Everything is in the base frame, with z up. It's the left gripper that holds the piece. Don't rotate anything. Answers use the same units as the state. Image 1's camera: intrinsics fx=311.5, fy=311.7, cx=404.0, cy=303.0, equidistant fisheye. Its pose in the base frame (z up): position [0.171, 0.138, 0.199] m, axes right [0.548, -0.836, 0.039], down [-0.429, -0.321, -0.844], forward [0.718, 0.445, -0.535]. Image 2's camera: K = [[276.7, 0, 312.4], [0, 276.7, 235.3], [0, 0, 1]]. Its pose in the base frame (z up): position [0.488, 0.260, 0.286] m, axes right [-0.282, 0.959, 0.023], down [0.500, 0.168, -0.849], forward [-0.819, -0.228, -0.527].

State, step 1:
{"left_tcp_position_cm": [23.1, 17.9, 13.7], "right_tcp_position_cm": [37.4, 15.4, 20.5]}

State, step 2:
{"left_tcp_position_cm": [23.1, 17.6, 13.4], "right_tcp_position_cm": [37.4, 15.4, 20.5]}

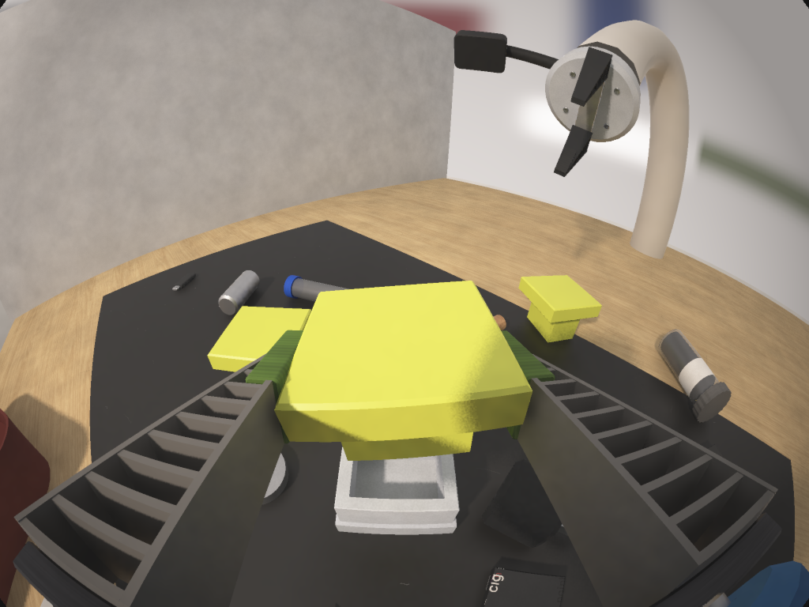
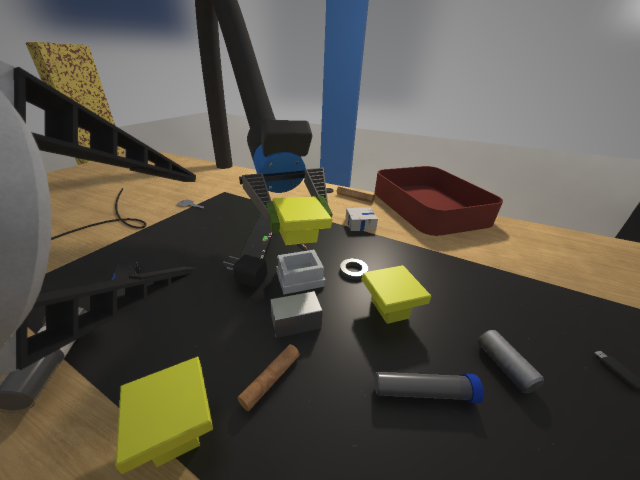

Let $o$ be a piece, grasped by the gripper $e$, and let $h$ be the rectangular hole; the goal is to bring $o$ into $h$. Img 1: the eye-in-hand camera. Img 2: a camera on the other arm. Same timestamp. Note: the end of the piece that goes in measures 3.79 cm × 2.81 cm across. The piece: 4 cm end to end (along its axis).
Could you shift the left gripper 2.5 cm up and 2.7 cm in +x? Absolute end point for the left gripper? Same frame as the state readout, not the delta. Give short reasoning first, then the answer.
Now at [23.1, 17.6, 13.4]
Move by [2.7, 0.0, 2.5]
x: 23.1 + 2.7 = 25.8
y: 17.6 + 0.0 = 17.6
z: 13.4 + 2.5 = 15.9
=> [25.8, 17.6, 15.9]
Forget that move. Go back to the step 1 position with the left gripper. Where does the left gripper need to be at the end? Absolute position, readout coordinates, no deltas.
[23.1, 17.9, 13.7]
